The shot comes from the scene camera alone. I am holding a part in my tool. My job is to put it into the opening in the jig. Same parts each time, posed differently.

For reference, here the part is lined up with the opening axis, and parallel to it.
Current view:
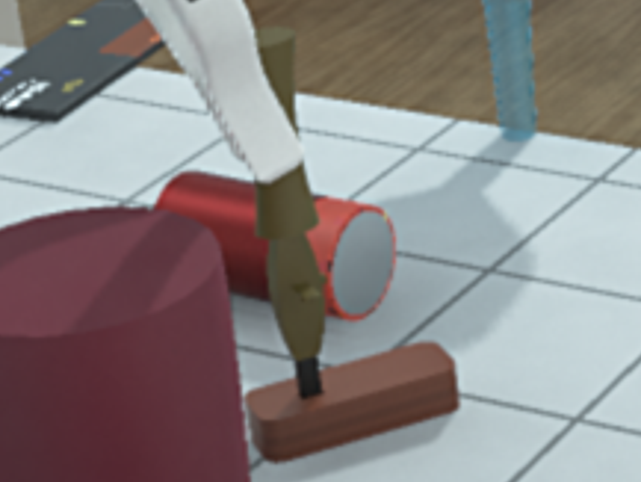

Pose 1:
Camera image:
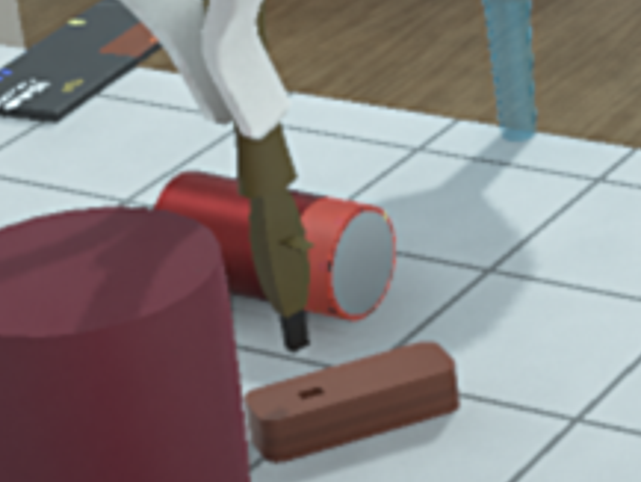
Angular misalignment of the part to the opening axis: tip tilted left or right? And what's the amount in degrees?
2° right

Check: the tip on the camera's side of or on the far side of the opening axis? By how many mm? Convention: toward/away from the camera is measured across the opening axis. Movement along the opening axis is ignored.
3.5 mm to the far side

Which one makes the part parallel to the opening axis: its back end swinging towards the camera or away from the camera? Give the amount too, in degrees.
2° away
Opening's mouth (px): [310, 393]

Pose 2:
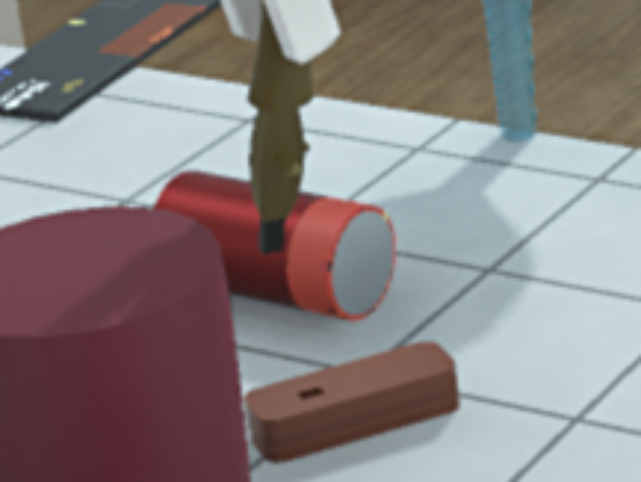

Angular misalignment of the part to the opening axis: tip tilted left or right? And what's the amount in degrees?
9° left

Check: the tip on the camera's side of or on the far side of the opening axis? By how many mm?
6.0 mm to the far side

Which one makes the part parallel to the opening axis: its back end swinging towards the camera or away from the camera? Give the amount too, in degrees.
14° away
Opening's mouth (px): [310, 393]

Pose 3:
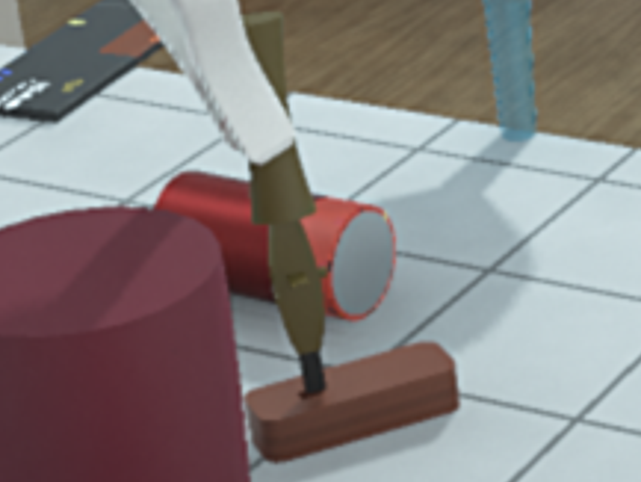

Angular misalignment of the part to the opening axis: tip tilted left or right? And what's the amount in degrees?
2° right

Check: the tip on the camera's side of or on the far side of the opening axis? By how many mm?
1.8 mm to the camera's side

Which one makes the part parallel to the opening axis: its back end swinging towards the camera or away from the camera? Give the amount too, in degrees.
8° towards
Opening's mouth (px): [310, 393]
